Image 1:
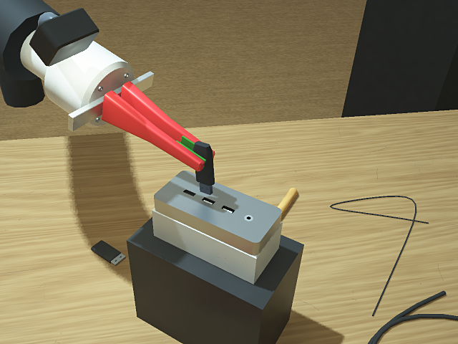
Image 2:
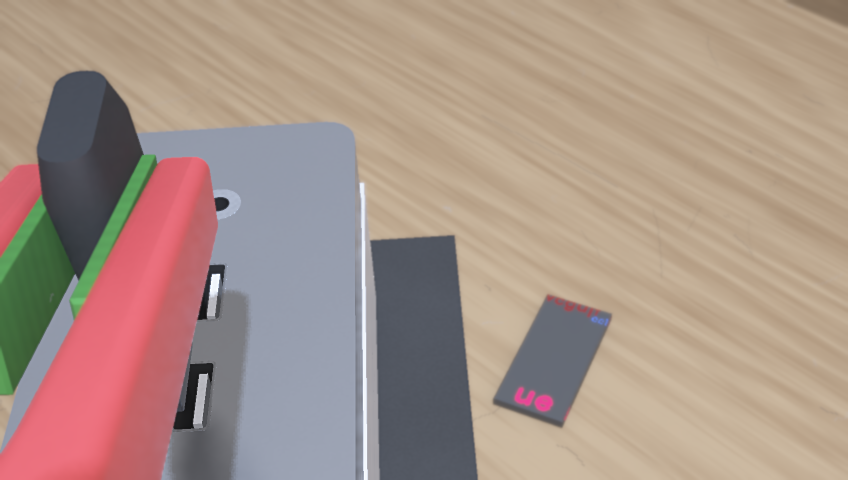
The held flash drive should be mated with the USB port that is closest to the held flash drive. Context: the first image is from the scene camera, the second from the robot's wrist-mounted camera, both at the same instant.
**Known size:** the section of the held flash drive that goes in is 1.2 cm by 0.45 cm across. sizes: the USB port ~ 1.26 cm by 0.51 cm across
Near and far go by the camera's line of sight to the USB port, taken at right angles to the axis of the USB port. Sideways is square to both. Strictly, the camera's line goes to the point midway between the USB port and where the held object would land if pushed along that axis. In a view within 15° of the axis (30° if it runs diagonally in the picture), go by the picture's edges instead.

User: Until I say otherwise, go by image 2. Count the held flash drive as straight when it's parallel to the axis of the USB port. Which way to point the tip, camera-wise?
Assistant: Toward the camera.
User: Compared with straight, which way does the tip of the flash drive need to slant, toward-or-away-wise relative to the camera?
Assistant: Toward the camera
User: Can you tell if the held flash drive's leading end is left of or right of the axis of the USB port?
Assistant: left
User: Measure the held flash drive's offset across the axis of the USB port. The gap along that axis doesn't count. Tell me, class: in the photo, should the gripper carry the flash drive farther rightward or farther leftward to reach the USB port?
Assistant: It should carry it farther rightward.
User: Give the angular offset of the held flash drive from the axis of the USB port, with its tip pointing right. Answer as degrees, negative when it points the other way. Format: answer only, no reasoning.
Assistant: 2
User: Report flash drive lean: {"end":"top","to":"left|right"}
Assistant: {"end":"top","to":"left"}
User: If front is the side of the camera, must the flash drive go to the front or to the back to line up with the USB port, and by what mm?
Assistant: To the back, 3 mm.
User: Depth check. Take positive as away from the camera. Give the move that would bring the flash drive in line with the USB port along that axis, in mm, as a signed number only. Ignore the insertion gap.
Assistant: +3
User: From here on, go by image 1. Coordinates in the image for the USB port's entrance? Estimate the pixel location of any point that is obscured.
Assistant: [208, 200]
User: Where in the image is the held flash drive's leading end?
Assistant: [206, 192]
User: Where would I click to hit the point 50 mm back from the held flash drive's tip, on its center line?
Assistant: [202, 146]
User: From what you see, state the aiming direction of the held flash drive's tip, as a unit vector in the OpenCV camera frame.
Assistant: [0.04, 0.82, 0.56]
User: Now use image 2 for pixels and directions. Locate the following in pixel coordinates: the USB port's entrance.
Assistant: [193, 395]
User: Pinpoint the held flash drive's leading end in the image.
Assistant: [173, 377]
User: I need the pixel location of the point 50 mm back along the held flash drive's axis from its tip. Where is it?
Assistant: [79, 133]
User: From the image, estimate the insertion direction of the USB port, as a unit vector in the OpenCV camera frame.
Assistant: [0.04, 0.71, 0.70]
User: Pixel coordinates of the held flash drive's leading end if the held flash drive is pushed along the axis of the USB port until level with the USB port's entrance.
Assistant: [184, 412]
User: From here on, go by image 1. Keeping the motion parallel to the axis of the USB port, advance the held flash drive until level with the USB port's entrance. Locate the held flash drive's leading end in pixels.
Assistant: [206, 199]
